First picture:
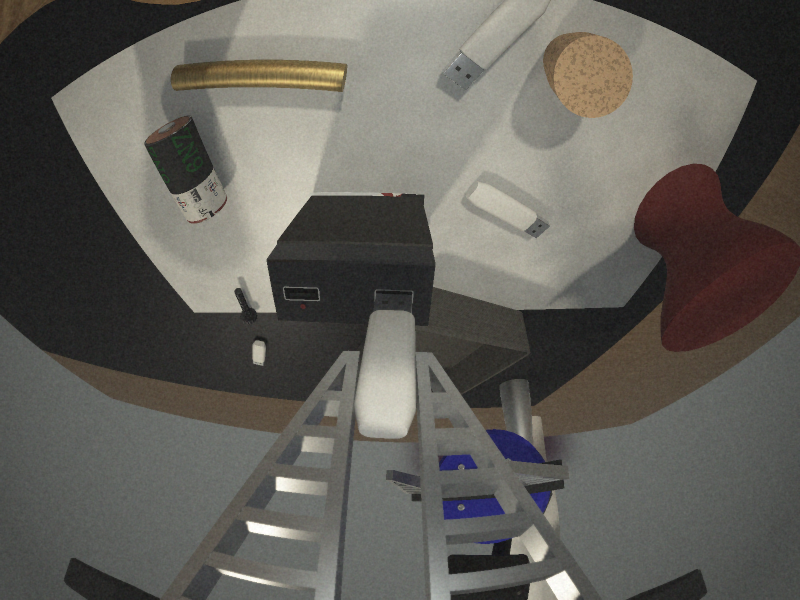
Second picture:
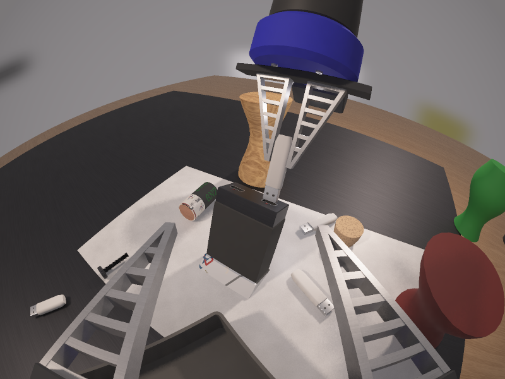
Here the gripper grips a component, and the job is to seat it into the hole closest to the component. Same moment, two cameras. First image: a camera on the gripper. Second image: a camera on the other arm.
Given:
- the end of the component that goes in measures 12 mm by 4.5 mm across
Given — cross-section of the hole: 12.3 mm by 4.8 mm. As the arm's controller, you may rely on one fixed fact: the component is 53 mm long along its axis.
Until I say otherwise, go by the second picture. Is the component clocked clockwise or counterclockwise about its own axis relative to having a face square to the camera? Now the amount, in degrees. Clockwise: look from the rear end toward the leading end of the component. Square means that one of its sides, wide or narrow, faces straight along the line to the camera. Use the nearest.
Unclear from this view: somewhere between 26° clockwise and 6° counterclockwise. A closer look or another angle would help.
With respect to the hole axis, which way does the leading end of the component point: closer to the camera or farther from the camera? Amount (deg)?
4° closer
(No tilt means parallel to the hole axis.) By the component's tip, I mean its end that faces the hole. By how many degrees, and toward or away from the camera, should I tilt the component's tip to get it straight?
4 degrees, away from the camera.
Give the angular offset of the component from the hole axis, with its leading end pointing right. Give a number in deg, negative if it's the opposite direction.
1
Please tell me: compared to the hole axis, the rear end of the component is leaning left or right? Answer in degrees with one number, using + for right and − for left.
-1
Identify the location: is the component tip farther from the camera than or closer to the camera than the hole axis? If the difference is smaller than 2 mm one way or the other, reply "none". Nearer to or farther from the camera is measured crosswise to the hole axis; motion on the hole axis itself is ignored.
none
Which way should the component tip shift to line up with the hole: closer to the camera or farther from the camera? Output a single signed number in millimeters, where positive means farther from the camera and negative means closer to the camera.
0.0
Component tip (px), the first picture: (393, 299)
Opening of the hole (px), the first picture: (393, 296)
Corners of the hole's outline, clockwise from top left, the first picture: (376, 290), (412, 291), (411, 303), (375, 302)
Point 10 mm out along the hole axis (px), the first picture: (393, 314)
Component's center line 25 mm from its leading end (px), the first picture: (389, 346)
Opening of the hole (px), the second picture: (269, 202)
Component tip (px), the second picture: (269, 200)
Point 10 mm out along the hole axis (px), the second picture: (272, 191)
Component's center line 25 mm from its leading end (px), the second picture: (277, 171)
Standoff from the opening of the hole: 1.6 mm
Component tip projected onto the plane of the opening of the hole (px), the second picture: (269, 202)
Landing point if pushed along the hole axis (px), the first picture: (393, 296)
